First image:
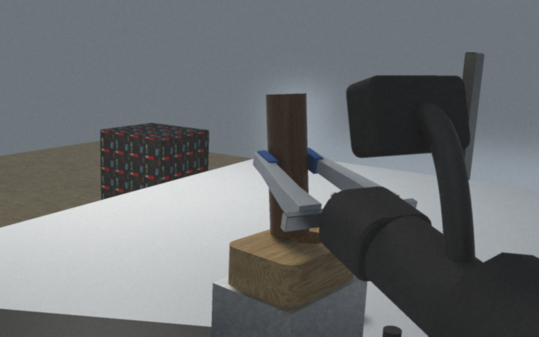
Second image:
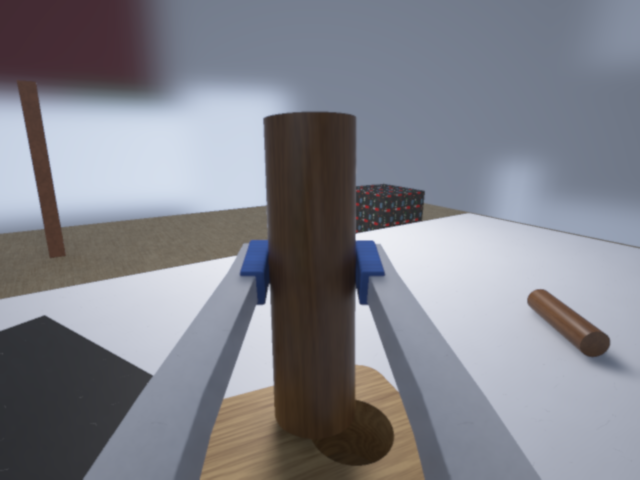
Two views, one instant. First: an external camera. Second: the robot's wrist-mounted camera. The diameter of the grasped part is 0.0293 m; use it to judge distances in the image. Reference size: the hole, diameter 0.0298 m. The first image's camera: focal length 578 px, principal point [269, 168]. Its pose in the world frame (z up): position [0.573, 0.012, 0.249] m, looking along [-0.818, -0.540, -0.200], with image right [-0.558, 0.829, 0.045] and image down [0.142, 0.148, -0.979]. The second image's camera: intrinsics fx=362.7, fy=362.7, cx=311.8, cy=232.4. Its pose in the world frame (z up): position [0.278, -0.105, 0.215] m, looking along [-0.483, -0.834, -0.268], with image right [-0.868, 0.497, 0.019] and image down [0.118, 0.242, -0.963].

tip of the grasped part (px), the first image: [289, 232]
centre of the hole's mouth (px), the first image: [308, 237]
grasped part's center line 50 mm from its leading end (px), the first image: [288, 165]
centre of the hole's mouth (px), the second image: [351, 428]
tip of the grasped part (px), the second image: [314, 409]
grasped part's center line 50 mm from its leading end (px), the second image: [312, 277]
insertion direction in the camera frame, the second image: [-0.02, 0.96, 0.27]
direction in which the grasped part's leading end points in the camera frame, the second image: [0.02, 0.99, 0.17]
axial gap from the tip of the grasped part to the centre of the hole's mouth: 3.1 mm
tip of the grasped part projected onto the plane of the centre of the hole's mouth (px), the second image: [314, 416]
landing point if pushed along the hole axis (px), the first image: [289, 236]
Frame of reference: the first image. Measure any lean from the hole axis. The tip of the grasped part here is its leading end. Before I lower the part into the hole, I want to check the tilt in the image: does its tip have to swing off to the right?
No
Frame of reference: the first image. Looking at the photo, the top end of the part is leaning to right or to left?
left
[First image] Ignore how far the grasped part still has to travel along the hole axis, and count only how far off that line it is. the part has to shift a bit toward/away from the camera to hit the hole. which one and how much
away, 1.8 mm
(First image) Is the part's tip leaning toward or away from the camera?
It's leaning toward the camera.
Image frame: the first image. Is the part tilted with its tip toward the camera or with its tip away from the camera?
It's tilted 4° with its tip toward the camera.
